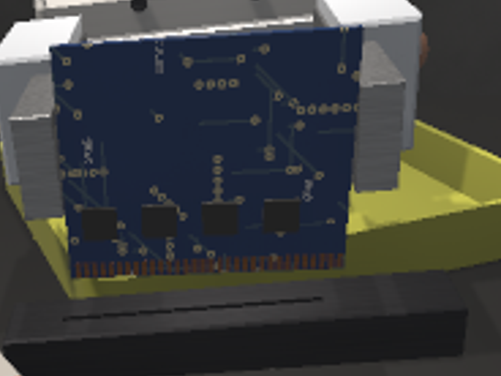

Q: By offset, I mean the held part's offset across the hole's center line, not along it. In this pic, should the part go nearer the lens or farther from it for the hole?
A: Farther
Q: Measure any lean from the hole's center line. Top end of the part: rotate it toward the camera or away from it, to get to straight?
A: Away
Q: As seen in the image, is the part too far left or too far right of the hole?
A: Too far right
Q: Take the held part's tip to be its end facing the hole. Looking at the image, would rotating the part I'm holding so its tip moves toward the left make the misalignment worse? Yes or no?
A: Yes
